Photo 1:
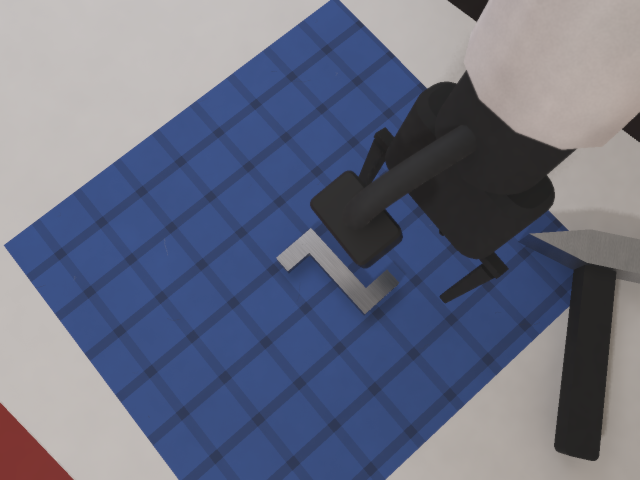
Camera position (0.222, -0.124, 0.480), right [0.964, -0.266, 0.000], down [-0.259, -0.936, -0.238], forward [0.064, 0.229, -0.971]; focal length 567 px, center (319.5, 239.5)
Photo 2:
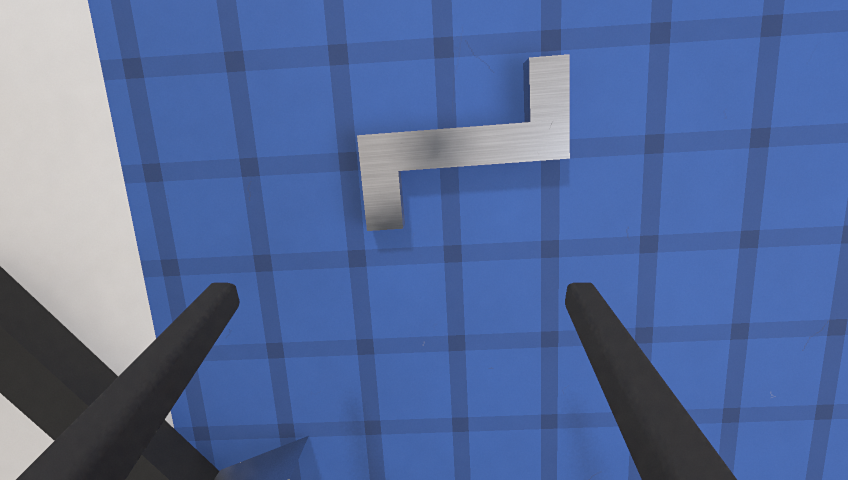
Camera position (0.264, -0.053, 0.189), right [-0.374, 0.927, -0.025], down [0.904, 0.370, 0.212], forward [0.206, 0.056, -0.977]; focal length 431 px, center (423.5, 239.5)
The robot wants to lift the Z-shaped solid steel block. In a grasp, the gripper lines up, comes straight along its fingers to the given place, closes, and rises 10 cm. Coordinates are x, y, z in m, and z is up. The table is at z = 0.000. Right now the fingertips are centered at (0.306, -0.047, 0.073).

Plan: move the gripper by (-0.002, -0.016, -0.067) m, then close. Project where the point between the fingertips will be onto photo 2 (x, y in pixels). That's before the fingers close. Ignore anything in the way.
(380, 225)

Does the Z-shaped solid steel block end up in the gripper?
Yes.

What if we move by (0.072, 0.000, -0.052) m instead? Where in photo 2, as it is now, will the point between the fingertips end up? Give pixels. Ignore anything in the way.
(350, 399)

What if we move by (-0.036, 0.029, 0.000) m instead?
(549, 217)

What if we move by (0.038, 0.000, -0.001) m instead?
(355, 403)
